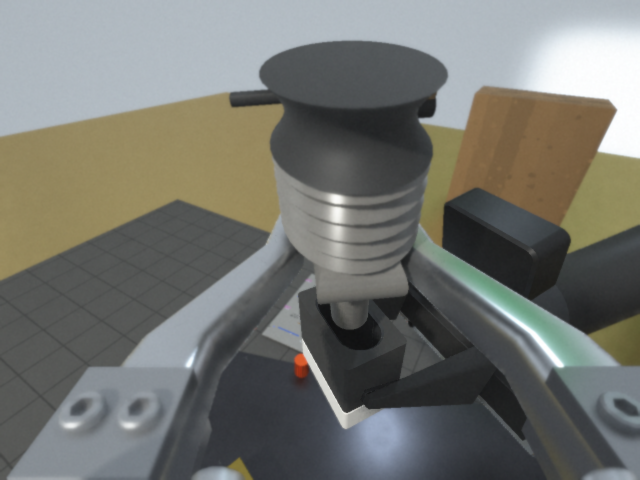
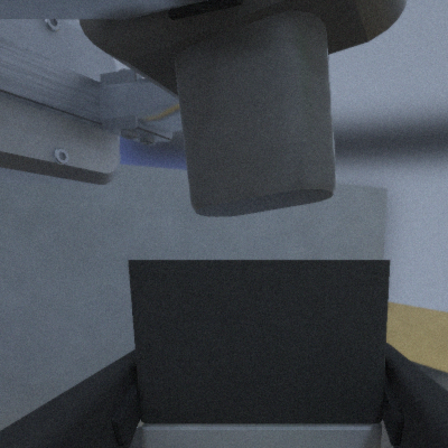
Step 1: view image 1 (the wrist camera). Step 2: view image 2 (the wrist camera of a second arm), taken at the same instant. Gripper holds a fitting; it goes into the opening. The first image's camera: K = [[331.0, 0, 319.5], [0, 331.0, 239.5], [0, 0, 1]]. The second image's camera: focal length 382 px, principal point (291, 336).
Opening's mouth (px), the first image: (348, 315)
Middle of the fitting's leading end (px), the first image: (346, 298)
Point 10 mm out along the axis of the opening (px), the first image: (348, 298)
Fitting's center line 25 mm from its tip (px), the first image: (346, 253)
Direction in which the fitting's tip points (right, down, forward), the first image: [0.04, 0.76, 0.65]
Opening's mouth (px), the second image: (264, 259)
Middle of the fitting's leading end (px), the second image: (262, 204)
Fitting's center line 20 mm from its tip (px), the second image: (252, 99)
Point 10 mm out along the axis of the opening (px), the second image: (263, 208)
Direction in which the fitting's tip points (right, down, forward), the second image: [0.09, 0.99, 0.13]
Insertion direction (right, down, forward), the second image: [0.00, 0.98, 0.19]
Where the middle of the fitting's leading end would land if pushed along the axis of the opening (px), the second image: (262, 259)
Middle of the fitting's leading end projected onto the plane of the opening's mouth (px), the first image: (345, 317)
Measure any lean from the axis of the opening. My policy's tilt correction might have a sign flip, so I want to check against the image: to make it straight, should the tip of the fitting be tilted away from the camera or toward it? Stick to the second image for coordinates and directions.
The tip should be tilted away from the camera.
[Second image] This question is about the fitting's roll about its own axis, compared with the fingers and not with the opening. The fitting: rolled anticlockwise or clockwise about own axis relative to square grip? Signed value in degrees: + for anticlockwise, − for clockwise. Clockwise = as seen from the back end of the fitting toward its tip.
+5
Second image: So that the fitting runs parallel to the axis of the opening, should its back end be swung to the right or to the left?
Right
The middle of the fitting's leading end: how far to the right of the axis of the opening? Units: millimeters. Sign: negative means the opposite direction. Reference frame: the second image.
-0.3
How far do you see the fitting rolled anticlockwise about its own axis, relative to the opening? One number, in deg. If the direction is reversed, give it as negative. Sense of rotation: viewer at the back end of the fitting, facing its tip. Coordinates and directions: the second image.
-22
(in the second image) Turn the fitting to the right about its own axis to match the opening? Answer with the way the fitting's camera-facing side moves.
Yes
